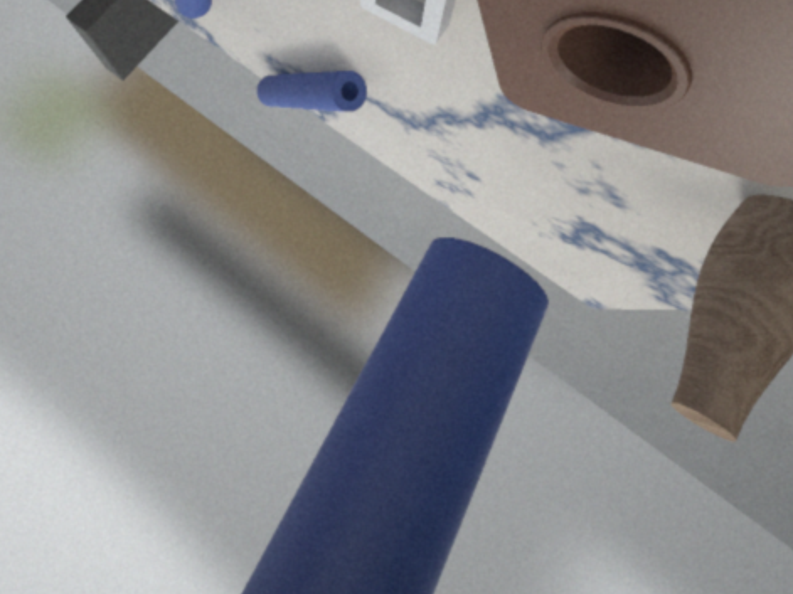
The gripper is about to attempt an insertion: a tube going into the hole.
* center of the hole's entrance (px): (608, 67)
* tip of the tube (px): (485, 274)
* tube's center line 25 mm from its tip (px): (442, 366)
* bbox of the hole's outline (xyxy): [554, 29, 669, 101]
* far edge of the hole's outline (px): (593, 92)
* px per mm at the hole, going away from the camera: 2.1
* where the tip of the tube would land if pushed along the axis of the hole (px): (607, 66)
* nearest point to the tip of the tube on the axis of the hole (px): (486, 275)
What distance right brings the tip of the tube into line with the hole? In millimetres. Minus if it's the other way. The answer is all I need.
0.2
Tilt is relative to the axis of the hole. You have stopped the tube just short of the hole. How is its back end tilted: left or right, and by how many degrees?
Right, 4.4°
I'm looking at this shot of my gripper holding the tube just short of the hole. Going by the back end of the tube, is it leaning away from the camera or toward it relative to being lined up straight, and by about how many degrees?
Toward the camera, 8.6°
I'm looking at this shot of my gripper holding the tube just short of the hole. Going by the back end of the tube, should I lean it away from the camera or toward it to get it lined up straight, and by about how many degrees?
Away from the camera, 8.6°
